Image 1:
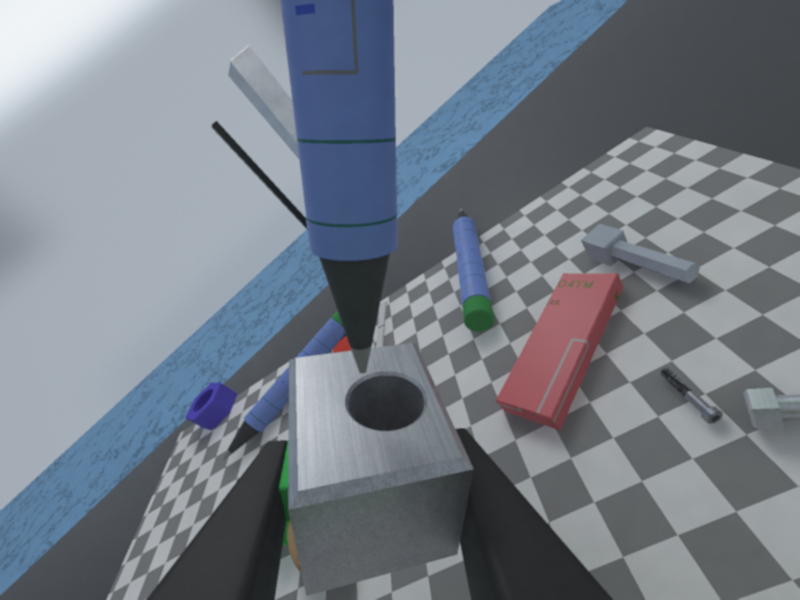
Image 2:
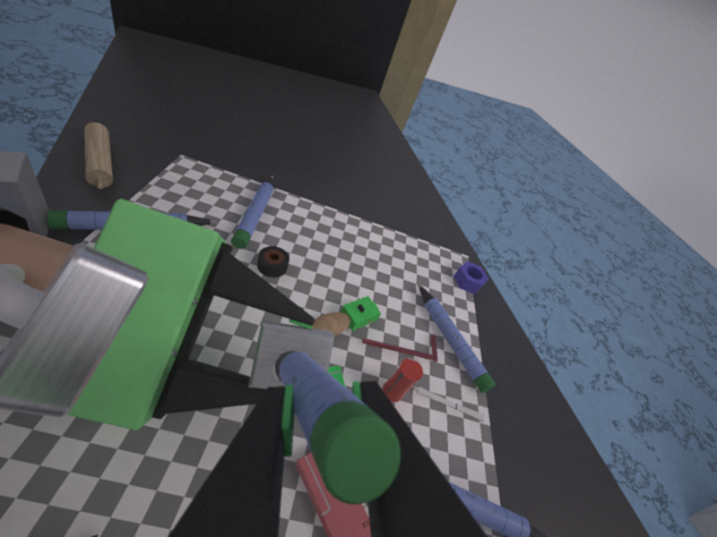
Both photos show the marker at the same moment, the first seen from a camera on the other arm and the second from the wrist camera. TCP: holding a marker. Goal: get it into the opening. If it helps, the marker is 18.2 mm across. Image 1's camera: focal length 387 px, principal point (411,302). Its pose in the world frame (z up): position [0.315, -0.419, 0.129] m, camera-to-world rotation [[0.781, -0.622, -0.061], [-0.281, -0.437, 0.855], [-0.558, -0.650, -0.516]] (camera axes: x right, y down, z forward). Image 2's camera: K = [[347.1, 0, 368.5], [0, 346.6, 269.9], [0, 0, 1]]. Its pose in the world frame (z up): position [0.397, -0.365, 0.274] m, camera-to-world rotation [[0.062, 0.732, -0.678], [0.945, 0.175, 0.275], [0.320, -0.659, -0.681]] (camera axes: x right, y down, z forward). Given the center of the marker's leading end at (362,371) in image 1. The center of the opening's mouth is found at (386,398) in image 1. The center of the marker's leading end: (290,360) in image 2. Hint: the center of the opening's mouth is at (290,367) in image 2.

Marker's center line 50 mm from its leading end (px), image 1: (348,155)
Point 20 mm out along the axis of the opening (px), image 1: (387,338)
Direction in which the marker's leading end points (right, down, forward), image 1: [0.00, 0.90, 0.43]
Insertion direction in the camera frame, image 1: [-0.04, 0.86, 0.51]
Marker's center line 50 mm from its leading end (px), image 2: (301,375)
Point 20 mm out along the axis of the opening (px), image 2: (291,373)
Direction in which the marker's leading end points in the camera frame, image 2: [-0.32, 0.10, 0.94]
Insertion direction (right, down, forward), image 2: [-0.23, 0.10, 0.97]
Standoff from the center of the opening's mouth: 12 mm
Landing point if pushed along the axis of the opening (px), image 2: (290,357)
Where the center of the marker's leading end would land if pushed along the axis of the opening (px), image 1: (363,406)
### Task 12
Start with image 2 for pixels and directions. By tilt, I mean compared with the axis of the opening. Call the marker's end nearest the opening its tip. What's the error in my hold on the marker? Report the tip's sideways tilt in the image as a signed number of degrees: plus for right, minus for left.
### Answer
-5.4°
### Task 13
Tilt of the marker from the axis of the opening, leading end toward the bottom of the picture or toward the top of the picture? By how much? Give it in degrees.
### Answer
0.0°
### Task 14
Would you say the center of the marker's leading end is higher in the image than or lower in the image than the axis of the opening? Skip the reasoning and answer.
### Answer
Higher
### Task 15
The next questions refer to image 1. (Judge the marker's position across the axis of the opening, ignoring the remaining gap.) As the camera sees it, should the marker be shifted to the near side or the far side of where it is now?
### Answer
the far side
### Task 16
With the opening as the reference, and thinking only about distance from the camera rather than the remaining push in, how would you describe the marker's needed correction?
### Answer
Further from the camera
